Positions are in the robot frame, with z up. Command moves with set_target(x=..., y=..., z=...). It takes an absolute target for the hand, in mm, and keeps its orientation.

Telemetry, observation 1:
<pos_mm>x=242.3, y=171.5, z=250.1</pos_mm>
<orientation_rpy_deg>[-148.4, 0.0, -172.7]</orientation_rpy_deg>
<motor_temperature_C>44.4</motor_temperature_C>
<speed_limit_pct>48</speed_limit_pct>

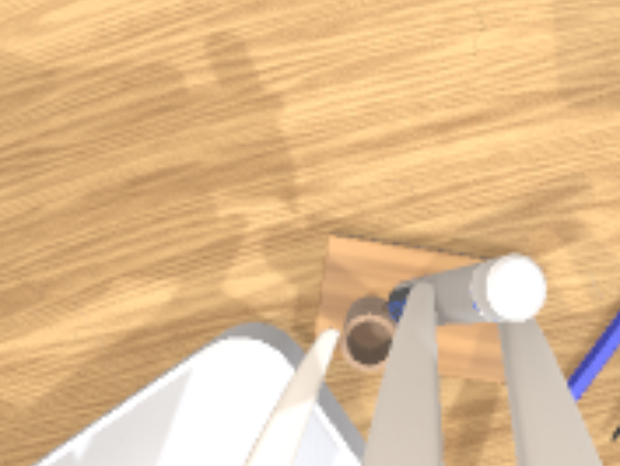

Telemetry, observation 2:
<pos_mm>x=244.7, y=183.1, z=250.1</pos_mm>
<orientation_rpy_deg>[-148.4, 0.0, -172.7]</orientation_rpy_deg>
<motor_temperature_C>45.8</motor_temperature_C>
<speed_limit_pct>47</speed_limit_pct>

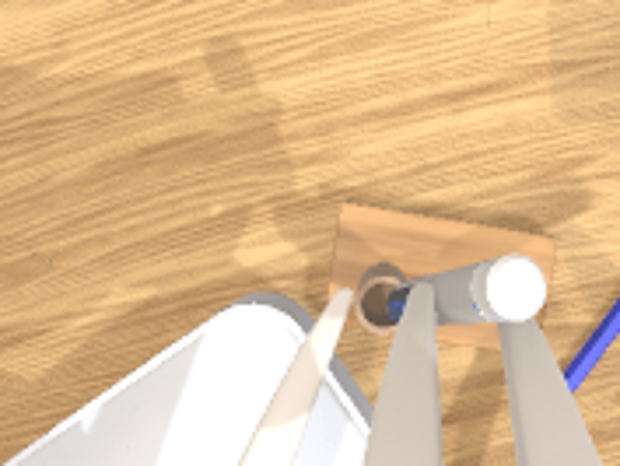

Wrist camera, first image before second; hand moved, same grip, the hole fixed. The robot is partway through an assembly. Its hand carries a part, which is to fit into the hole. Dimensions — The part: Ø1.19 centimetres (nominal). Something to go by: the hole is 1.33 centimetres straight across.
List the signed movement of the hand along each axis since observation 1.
x=2.4, y=11.6, z=0.0
